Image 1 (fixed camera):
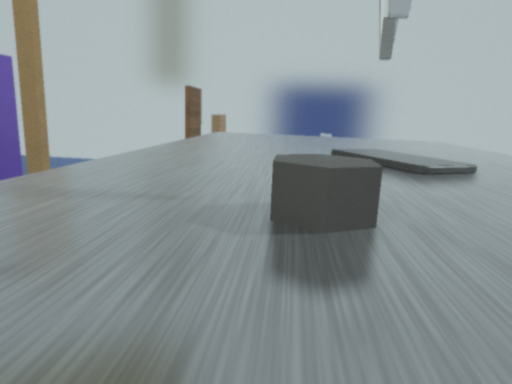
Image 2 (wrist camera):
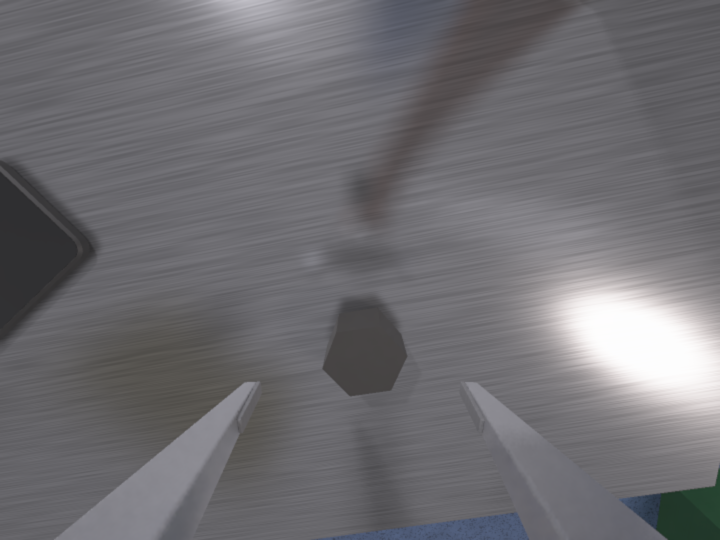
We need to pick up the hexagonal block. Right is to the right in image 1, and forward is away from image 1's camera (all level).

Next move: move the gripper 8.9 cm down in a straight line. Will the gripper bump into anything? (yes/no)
yes
